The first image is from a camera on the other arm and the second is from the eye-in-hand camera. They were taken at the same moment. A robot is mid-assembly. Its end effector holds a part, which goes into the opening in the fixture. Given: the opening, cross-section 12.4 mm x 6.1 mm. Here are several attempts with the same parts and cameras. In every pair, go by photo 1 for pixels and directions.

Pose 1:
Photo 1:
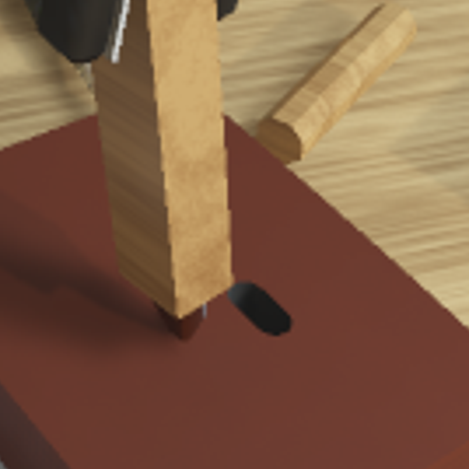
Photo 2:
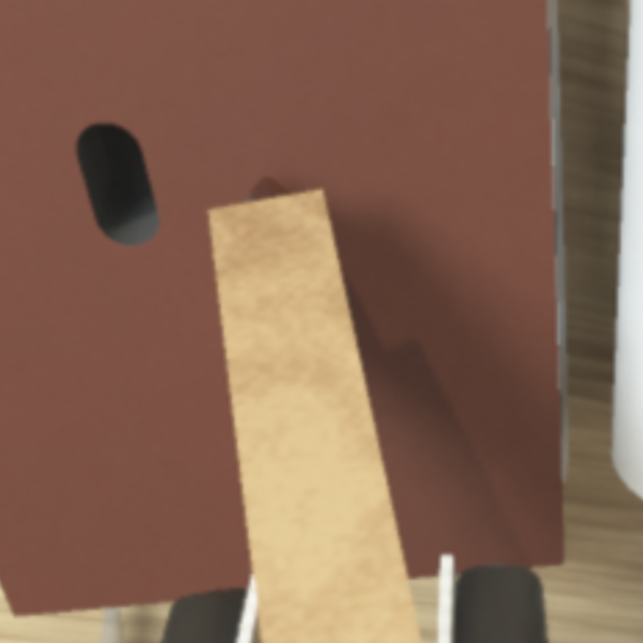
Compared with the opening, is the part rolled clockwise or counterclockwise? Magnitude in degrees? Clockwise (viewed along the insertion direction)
counterclockwise, 3°

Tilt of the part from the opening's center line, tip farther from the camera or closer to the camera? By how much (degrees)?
0°
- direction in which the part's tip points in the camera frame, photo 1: [0.09, 0.68, 0.73]

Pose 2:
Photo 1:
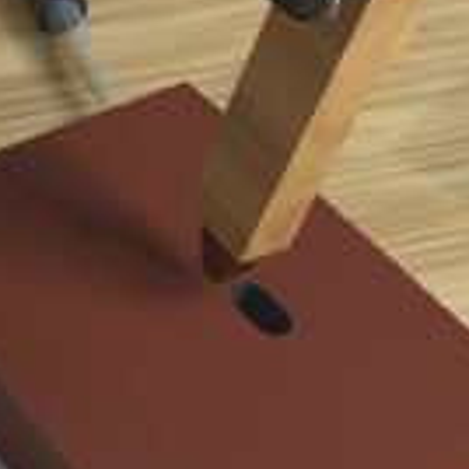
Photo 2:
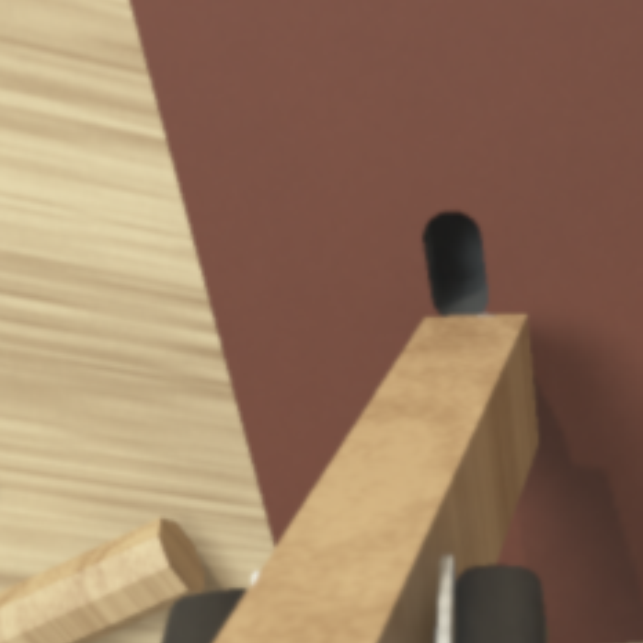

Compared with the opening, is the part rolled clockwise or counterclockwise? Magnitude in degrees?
0°
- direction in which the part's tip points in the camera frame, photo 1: [-0.29, 0.62, 0.73]
